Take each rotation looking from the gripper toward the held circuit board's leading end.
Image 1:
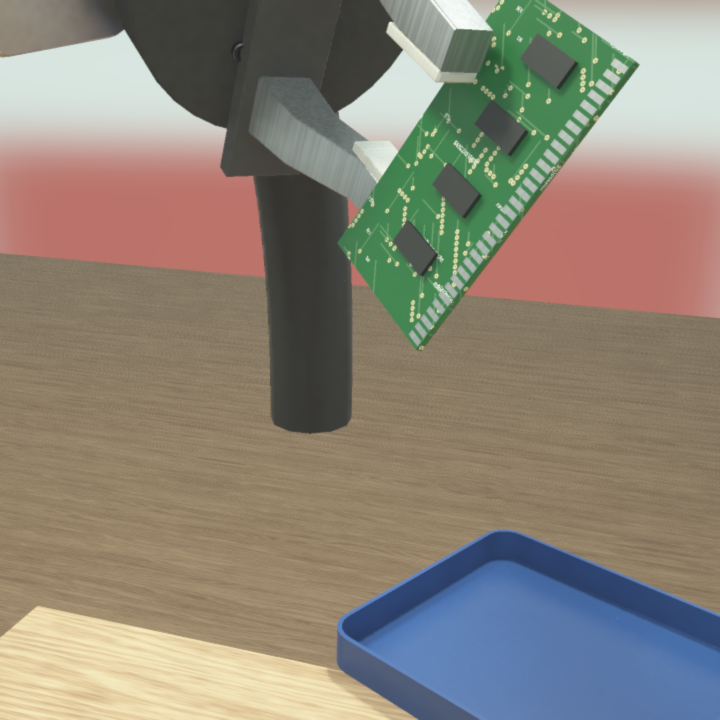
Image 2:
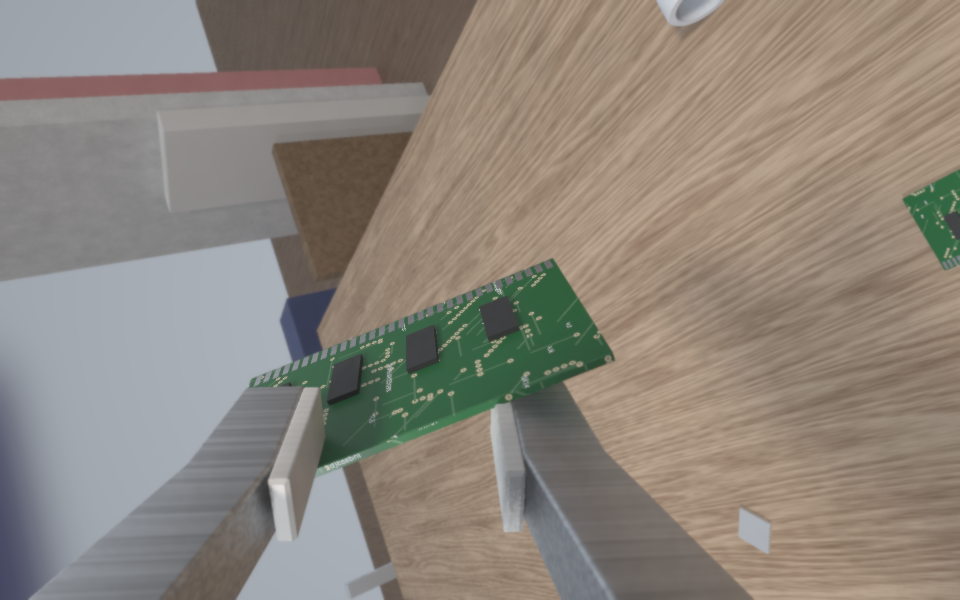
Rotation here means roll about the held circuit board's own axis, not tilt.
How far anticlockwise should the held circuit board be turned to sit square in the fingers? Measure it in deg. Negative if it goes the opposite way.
-22
